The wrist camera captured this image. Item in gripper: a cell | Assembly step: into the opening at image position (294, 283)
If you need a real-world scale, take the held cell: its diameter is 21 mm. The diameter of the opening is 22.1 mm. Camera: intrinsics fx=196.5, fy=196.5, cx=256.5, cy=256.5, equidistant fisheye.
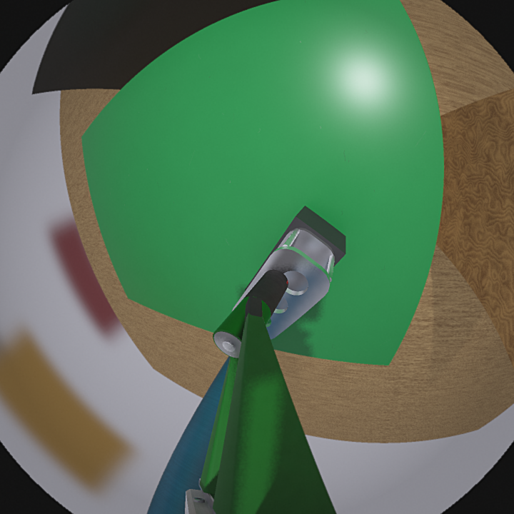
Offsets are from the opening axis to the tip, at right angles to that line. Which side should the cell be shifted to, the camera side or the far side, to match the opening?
The camera side, 6.1 mm.

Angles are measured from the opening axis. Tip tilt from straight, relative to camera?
4° away from the camera.

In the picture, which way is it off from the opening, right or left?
left
